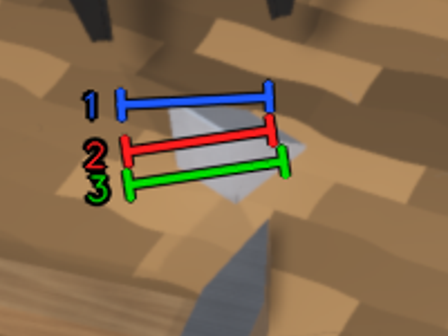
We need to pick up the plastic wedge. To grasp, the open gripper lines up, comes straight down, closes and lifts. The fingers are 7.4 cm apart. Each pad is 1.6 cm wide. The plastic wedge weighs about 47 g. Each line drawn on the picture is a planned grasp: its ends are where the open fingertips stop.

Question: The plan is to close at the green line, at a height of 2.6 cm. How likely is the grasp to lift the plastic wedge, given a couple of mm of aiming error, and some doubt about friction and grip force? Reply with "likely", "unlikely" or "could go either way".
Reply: unlikely
